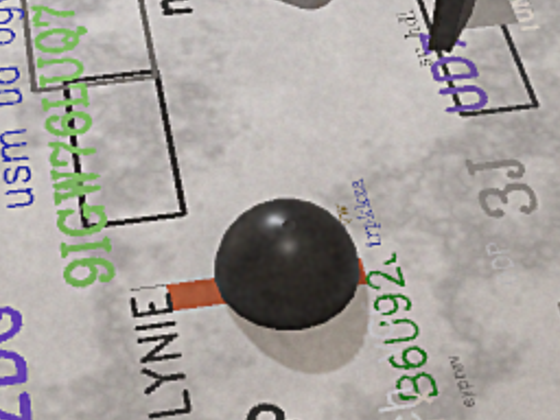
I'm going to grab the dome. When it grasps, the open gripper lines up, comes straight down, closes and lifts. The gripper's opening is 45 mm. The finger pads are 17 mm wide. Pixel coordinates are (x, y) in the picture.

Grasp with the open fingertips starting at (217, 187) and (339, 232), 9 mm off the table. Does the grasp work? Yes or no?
No
